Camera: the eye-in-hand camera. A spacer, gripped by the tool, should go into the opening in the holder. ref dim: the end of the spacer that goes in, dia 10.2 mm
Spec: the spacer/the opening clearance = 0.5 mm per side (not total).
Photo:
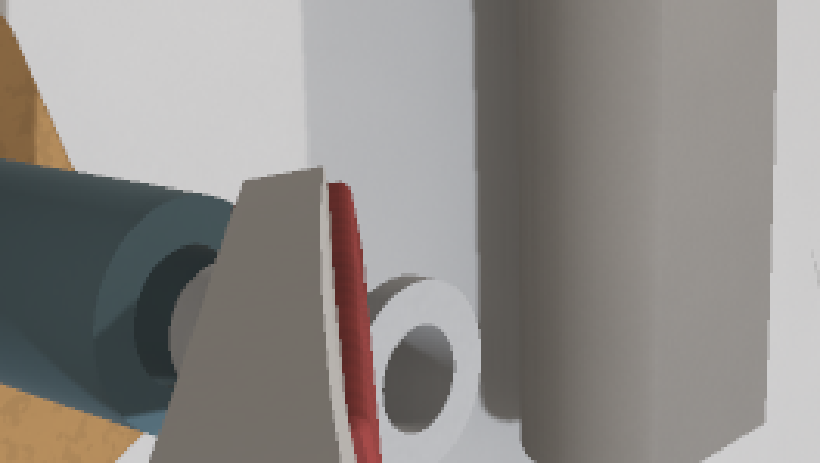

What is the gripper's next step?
It's lined up and straight, so push it straight in.
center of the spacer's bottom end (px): (219, 328)
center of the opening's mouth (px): (189, 317)
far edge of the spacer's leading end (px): (264, 339)
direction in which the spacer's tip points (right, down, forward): [-0.78, -0.17, 0.61]
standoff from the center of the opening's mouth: 3 mm
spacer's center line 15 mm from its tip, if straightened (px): (366, 365)
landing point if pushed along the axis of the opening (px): (191, 321)
